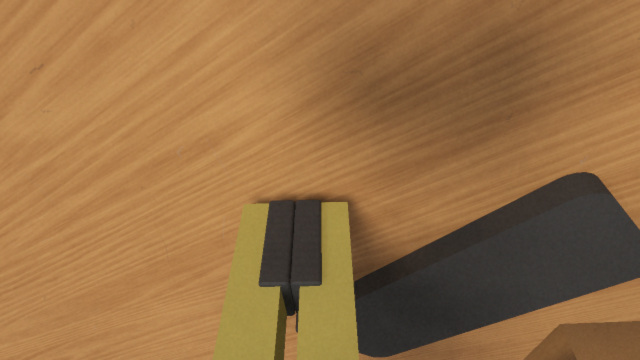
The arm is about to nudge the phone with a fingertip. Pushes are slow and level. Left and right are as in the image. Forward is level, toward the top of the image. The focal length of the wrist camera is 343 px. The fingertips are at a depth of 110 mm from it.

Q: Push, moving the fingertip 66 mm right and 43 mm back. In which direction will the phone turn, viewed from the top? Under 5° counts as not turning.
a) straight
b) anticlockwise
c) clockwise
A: c

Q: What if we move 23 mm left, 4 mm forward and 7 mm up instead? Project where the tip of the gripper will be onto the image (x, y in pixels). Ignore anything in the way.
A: (218, 230)
